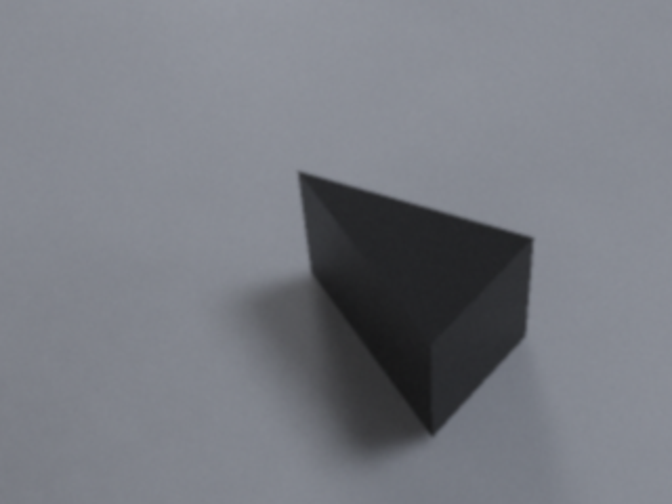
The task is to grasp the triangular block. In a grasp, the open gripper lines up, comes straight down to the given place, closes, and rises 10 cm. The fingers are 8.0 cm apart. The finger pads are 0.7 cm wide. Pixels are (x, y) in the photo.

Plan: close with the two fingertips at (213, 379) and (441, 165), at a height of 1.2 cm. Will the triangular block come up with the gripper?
Yes
